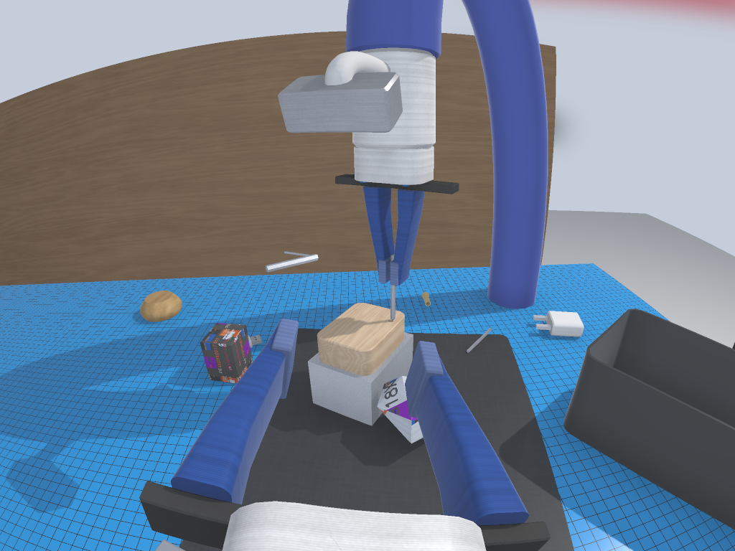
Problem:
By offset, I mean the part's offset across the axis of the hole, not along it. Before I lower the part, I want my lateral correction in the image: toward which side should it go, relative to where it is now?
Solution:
The left.
